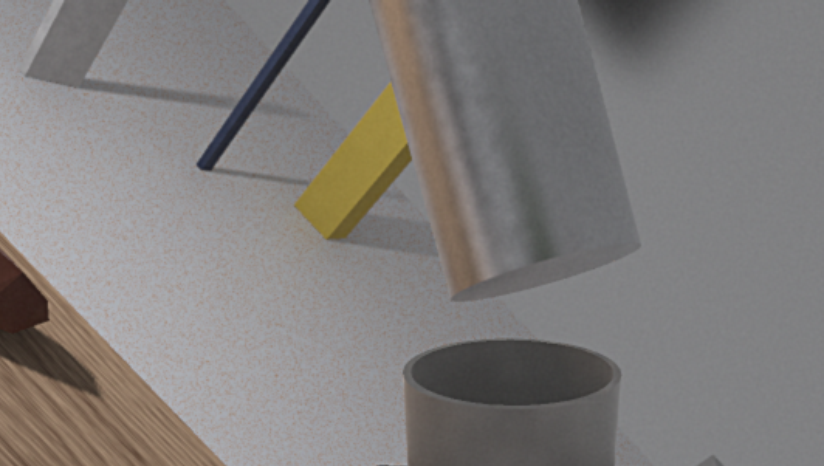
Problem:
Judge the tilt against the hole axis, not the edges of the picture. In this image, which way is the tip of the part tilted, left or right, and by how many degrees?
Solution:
Right, 16 degrees
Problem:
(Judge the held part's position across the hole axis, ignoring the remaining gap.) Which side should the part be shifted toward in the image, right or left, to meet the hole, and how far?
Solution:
Left, 5 mm
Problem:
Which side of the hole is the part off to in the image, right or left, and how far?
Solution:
Right, 5 mm
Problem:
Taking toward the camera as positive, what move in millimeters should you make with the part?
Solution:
-5 mm
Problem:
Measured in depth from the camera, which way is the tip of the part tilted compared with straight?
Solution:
Toward the camera
